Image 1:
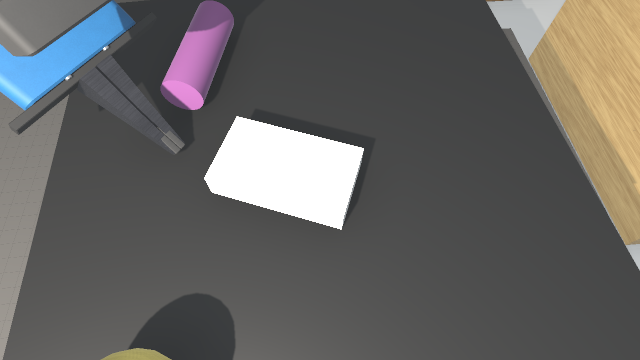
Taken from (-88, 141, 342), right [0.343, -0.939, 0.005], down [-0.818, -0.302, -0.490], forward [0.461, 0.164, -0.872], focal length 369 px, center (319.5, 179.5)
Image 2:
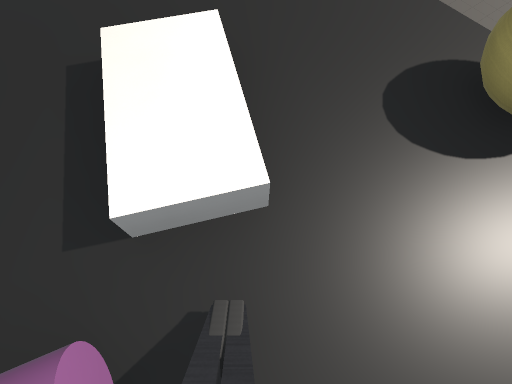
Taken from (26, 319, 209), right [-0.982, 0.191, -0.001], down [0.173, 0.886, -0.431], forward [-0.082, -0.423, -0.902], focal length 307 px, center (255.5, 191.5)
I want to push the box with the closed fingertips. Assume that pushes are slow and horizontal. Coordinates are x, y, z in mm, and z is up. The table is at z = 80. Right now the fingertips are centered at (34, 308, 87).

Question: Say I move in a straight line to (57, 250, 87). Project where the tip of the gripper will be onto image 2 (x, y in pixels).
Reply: (158, 185)

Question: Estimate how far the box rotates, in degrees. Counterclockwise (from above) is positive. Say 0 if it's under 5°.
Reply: -11
